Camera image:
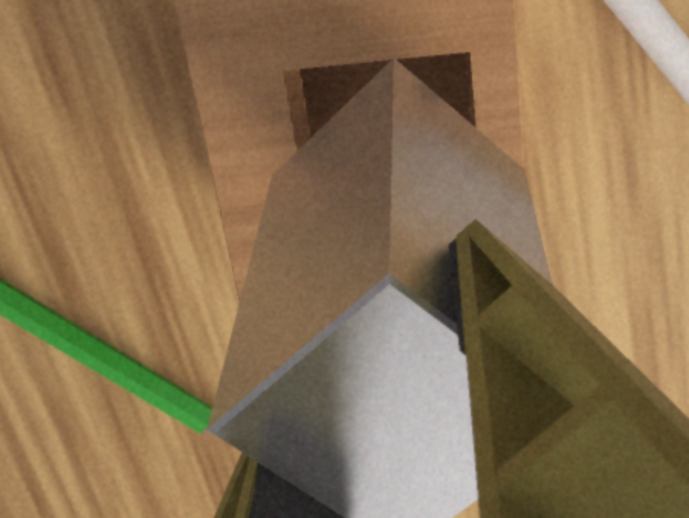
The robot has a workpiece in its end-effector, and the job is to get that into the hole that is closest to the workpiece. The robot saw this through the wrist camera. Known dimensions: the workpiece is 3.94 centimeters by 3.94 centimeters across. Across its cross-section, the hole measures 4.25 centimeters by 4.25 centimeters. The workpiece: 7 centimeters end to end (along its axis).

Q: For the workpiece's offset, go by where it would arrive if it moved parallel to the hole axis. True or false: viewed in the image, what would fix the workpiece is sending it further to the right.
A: False
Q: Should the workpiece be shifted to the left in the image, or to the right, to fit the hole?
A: It should be shifted to the left.
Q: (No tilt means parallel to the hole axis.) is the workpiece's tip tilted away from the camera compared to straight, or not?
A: no
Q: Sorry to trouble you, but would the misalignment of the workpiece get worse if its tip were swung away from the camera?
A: No
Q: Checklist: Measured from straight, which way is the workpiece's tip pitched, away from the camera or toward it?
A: The tip is pitched 2.0° toward the camera.
